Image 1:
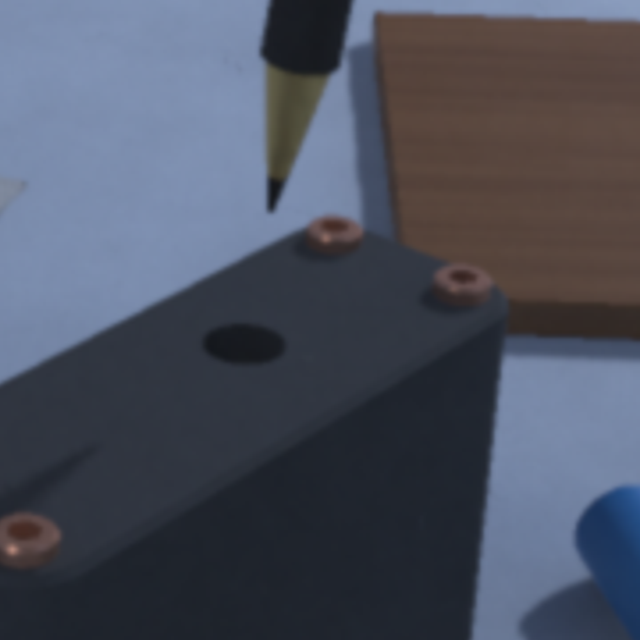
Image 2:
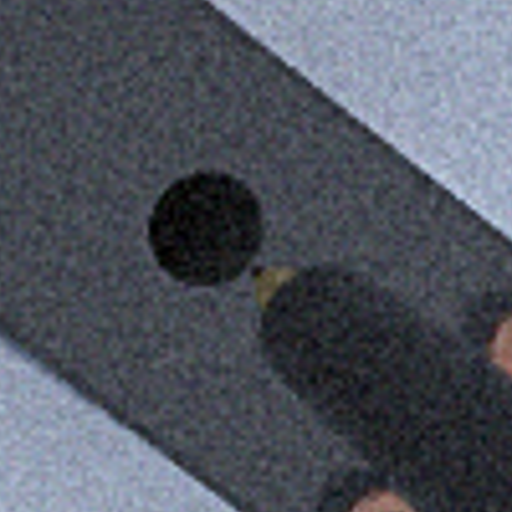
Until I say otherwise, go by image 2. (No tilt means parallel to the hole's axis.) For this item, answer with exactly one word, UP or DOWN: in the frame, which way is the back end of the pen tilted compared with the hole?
DOWN
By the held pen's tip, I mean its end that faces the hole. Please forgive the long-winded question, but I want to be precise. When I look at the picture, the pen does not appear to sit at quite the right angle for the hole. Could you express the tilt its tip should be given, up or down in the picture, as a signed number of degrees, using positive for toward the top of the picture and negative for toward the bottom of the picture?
-7.0°
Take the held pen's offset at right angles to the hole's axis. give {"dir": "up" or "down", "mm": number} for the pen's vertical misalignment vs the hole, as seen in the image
{"dir": "down", "mm": 1.9}
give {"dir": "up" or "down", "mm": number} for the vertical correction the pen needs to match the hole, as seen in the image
{"dir": "up", "mm": 1.9}
